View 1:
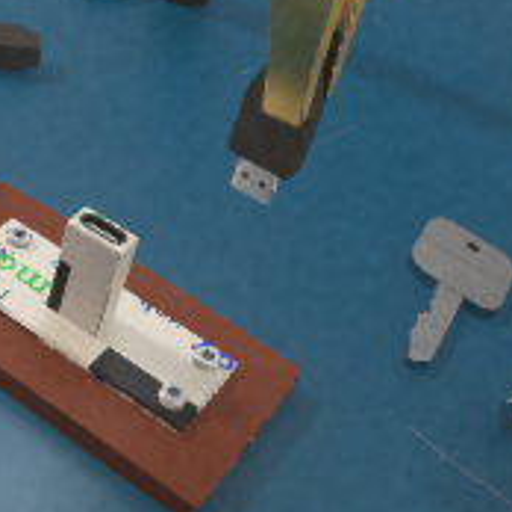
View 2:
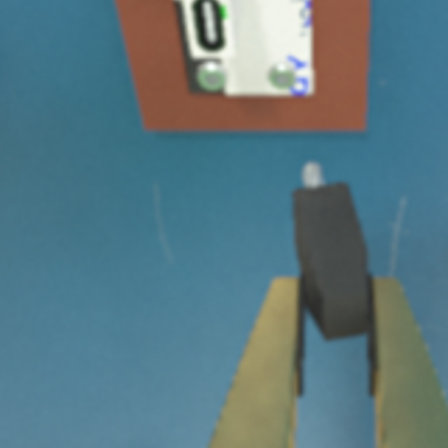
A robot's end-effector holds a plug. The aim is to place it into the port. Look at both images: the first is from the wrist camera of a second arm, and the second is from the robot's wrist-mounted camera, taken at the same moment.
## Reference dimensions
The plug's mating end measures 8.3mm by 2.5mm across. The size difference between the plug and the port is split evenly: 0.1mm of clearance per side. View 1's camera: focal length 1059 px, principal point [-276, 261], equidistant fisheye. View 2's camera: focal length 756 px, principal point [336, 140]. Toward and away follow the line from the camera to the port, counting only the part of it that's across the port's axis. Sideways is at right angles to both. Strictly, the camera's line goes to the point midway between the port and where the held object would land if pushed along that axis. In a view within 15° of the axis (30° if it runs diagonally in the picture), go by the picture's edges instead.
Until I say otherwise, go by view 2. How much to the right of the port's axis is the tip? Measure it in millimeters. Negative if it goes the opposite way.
18
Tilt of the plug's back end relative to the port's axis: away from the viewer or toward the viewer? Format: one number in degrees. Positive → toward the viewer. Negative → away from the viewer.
3
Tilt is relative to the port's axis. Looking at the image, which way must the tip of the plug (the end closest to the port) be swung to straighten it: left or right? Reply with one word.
right
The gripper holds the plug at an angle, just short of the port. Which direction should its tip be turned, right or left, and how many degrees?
Right, 11 degrees
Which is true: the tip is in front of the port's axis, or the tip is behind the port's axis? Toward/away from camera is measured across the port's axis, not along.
Behind
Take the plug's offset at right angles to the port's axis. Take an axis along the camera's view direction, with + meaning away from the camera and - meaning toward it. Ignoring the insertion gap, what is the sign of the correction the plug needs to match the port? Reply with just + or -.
-
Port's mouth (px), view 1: [103, 228]
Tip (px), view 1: [249, 193]
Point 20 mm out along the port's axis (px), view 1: [127, 141]
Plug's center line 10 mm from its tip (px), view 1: [268, 145]
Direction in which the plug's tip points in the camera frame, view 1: [-0.12, 0.82, 0.56]
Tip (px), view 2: [312, 182]
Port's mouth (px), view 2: [208, 24]
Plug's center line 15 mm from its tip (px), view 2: [330, 256]
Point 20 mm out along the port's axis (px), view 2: [188, 111]
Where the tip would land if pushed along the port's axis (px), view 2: [314, 127]
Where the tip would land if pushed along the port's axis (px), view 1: [230, 246]
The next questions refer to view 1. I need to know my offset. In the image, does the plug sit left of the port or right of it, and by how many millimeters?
Right of it, 24 mm
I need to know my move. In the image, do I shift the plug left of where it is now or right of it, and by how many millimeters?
Left of it, 24 mm
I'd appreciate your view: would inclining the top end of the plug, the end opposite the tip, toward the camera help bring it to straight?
Yes
